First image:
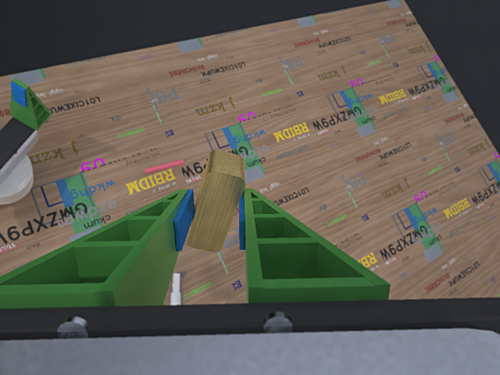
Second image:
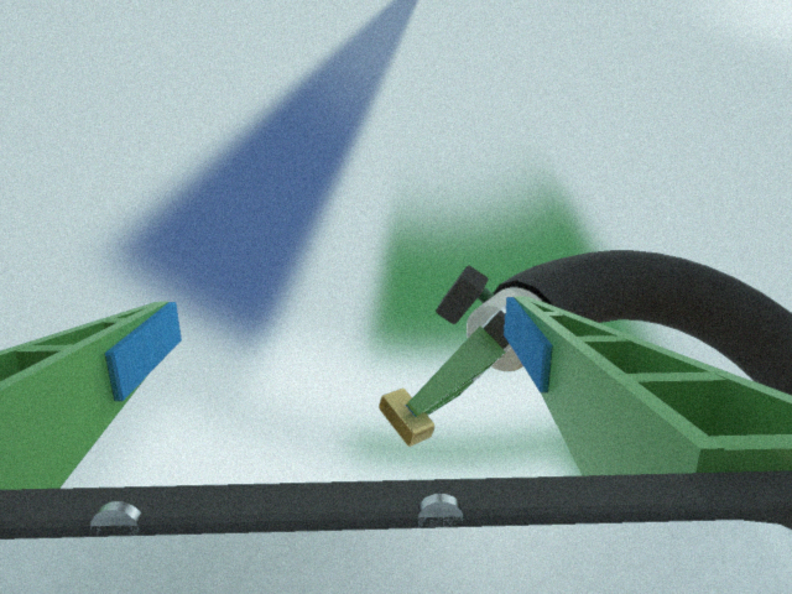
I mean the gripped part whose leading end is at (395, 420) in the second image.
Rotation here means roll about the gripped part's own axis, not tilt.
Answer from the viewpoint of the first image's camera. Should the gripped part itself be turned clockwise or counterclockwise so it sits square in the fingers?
Counterclockwise
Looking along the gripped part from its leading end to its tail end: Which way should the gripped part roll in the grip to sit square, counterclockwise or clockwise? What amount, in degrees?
18° clockwise
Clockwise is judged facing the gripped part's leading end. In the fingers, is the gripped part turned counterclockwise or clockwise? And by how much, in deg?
18° counterclockwise
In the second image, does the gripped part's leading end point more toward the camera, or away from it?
Toward
